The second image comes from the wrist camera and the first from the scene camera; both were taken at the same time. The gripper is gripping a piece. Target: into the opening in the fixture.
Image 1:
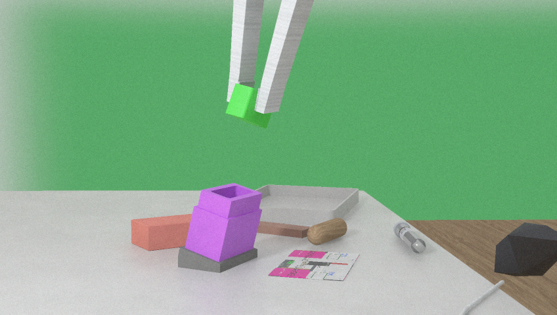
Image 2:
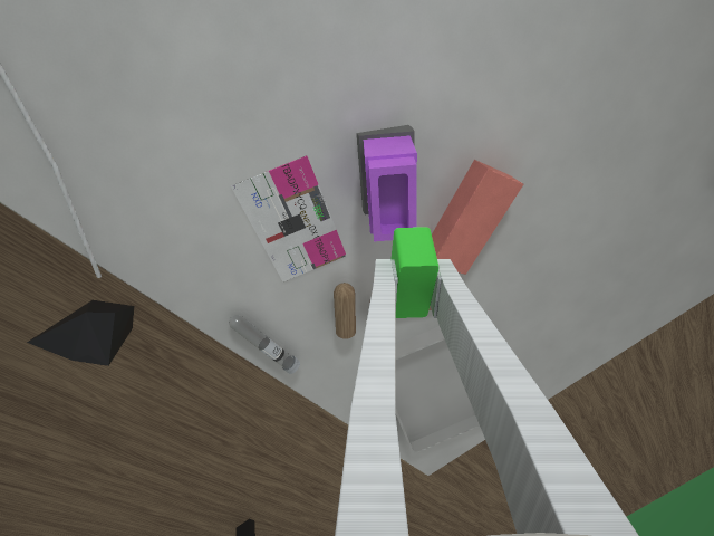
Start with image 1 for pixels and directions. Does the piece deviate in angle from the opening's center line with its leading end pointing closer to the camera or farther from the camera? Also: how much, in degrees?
closer, 12.8 deg
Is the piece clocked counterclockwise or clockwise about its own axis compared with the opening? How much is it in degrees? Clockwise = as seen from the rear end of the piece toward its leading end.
clockwise, 4.7 deg
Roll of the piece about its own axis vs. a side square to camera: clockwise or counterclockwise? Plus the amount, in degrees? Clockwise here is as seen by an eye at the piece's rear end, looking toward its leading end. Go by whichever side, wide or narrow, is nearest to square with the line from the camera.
clockwise, 32.3 deg
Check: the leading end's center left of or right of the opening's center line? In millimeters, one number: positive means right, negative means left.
-1.8
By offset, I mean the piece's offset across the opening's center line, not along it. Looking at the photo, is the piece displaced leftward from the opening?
Yes
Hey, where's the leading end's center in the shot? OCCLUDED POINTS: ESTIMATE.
(246,121)
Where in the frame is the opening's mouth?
(232,191)
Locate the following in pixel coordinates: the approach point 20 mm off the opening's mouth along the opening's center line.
(238,166)
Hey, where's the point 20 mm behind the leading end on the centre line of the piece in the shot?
(254,95)
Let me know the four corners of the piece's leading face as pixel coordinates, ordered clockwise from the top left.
(224,112), (242,117), (267,129), (249,124)
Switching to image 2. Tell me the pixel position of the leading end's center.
(408,256)
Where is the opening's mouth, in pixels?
(394,205)
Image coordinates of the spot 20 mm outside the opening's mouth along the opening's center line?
(397,221)
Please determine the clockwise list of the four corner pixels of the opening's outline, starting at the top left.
(377,175), (408,173), (408,232), (381,234)
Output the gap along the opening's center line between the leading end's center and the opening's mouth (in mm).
54.9 mm
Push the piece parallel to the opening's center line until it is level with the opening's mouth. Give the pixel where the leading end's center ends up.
(397,205)
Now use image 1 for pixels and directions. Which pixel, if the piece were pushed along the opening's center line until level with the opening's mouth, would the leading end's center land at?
(230,190)
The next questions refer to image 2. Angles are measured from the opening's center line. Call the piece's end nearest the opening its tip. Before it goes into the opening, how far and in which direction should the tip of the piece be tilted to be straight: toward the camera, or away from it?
14.0° away from the camera
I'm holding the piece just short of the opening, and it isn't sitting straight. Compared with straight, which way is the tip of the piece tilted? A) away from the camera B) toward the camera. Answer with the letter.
B
